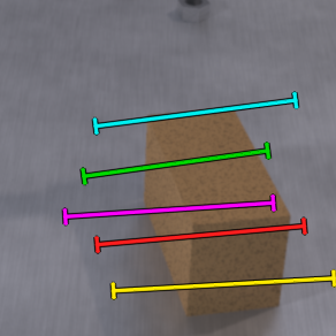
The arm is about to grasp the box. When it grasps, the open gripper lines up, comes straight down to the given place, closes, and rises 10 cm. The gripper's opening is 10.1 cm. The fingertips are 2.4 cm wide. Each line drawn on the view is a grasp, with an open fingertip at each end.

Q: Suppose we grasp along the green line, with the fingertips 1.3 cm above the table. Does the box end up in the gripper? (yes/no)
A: no
